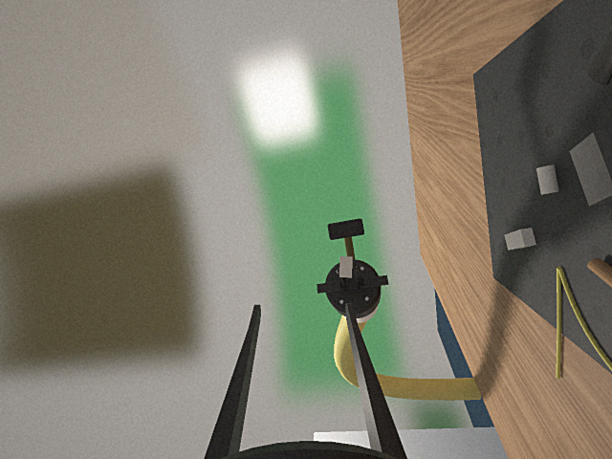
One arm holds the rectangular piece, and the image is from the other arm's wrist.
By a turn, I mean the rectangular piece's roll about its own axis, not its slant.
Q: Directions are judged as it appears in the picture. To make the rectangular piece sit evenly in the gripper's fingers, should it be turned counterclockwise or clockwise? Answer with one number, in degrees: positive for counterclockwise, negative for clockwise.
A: 11

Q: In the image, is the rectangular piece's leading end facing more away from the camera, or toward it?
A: toward

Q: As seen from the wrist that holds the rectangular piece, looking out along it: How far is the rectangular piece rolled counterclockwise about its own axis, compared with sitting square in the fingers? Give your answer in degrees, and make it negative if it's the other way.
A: 11

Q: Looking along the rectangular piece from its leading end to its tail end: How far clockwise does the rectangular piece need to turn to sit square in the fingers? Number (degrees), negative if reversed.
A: -11
